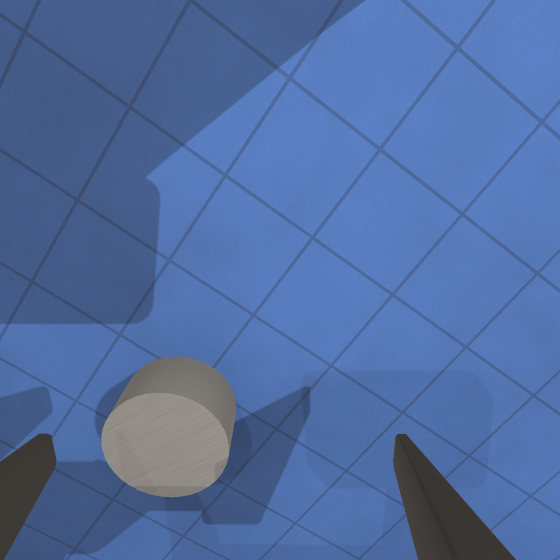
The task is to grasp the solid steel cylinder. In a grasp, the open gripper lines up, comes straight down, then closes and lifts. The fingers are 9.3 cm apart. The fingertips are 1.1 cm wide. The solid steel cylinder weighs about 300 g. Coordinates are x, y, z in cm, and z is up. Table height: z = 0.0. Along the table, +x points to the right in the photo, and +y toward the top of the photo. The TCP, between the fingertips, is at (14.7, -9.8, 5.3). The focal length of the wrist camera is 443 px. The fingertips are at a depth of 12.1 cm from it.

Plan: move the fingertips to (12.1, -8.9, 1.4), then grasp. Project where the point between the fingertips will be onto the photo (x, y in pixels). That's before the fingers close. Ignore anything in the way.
(163, 350)

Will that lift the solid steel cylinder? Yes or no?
No

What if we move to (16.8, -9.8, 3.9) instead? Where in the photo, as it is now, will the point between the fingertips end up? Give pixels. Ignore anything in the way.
(301, 415)
